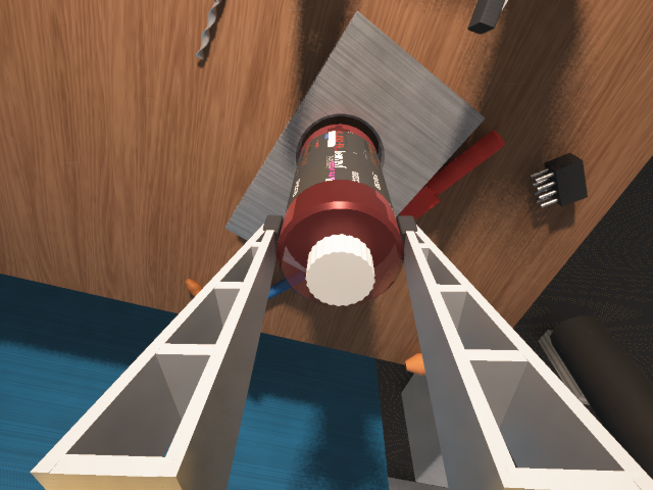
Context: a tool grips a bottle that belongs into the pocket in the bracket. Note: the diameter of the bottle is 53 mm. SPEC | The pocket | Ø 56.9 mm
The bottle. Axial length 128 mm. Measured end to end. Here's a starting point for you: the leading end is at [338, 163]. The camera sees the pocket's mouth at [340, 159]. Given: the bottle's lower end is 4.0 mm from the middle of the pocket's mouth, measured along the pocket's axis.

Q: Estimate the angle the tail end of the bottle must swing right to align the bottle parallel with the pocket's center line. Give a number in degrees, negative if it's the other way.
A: 0
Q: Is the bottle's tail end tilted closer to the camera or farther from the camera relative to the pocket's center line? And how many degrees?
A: 0°
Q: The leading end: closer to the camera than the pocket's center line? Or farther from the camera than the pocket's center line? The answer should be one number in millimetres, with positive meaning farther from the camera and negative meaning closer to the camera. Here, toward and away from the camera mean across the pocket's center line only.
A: 1.0
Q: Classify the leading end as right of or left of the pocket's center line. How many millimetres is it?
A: 1.1 mm left
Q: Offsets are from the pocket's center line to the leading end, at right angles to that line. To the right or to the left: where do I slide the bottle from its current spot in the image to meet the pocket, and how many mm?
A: To the right, 1.1 mm
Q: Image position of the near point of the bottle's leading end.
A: [338, 126]
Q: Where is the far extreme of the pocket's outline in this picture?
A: [339, 197]
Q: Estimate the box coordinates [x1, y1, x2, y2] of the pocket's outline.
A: [298, 117, 381, 197]
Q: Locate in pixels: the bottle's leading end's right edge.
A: [374, 162]
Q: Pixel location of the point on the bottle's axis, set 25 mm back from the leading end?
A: [338, 177]
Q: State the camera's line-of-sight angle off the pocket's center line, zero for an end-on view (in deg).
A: 19
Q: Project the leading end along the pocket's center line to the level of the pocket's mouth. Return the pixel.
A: [338, 161]
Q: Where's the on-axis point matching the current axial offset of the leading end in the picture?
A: [340, 161]
